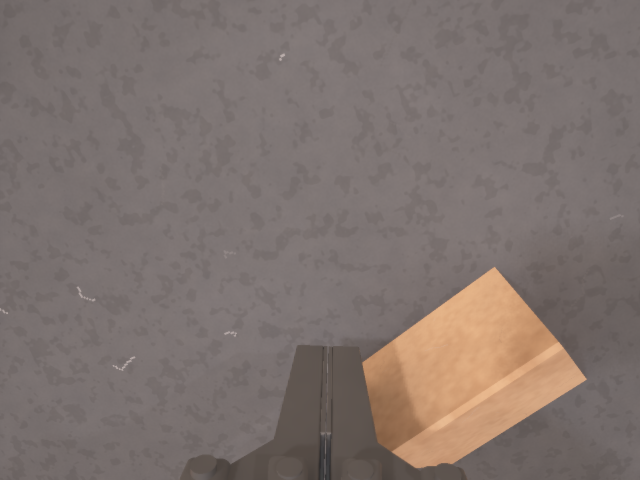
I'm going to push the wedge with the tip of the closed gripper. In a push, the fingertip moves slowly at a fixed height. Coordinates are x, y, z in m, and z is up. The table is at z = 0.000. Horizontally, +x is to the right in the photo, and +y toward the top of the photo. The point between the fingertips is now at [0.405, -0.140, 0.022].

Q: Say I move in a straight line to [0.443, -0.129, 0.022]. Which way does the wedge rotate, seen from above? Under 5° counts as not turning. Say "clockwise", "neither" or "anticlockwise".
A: clockwise

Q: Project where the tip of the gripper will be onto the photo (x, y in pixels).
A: [475, 336]

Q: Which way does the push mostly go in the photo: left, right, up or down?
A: right

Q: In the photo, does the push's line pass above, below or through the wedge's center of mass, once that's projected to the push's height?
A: Above it

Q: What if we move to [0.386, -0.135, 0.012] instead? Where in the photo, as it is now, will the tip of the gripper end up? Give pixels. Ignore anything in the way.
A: [262, 335]
